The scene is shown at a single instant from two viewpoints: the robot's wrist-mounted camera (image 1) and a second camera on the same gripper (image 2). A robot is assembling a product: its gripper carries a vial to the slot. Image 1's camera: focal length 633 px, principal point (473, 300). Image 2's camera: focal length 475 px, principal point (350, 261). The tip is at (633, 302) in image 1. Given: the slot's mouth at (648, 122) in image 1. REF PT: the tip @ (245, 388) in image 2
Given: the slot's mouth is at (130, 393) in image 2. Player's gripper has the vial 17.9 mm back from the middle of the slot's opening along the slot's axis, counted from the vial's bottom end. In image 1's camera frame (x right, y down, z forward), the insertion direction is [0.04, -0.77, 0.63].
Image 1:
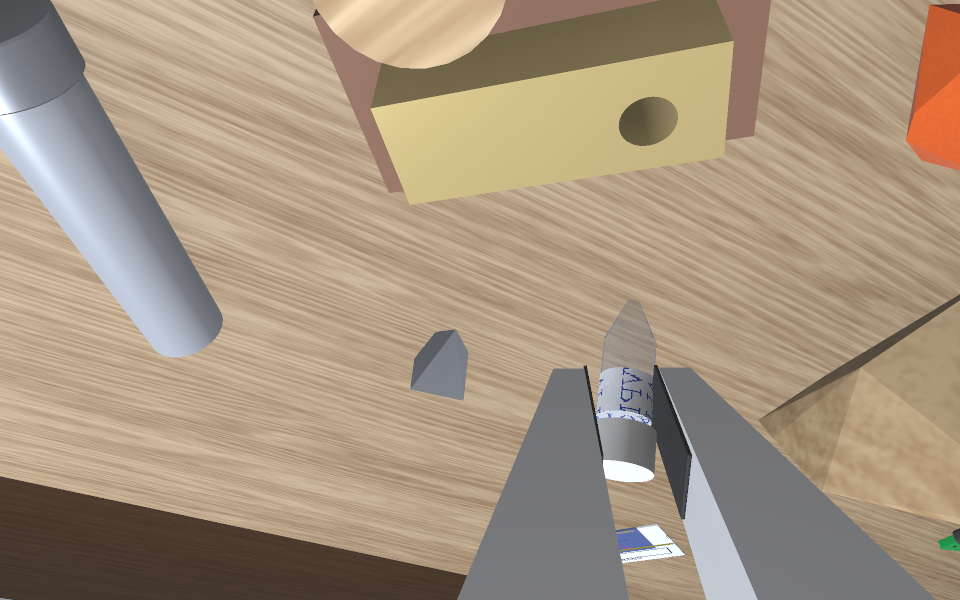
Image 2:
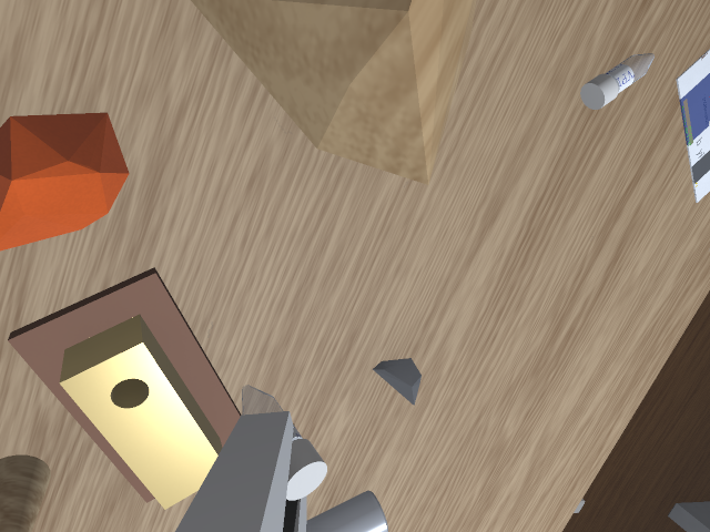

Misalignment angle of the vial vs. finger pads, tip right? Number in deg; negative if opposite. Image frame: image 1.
9.7

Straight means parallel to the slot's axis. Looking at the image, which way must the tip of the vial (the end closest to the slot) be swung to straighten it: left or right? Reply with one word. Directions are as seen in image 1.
left

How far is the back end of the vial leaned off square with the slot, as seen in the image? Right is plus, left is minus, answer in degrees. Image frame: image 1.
-11.7°

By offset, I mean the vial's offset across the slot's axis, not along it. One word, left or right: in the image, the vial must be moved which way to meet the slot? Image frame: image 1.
right

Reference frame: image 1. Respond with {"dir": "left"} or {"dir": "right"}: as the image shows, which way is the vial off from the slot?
{"dir": "left"}

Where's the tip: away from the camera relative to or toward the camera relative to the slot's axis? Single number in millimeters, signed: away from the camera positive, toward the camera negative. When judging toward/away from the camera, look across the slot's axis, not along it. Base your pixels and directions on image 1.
32.1

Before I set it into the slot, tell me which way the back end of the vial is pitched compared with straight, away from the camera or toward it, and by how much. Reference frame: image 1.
Away from the camera by 6.2°

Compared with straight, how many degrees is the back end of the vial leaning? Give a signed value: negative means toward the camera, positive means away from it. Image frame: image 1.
+6.2°
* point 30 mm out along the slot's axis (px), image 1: (673, 230)
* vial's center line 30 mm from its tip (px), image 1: (622, 434)
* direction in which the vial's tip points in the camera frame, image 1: [0.20, -0.85, 0.49]
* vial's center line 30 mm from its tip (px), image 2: (292, 460)
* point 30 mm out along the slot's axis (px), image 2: (133, 461)
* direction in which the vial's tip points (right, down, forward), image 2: [-0.57, -0.46, 0.68]
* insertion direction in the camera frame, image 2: [-0.42, -0.37, 0.83]
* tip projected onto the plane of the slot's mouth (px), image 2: (233, 357)
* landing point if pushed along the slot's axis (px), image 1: (624, 243)

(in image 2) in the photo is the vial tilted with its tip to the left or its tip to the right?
left

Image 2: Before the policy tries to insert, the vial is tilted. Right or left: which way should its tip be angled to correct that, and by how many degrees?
Right, 9.9 degrees

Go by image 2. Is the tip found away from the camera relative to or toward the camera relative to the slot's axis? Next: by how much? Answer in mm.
toward, 2.8 mm

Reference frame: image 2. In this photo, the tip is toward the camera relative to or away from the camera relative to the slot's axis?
toward

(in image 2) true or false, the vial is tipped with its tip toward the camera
true
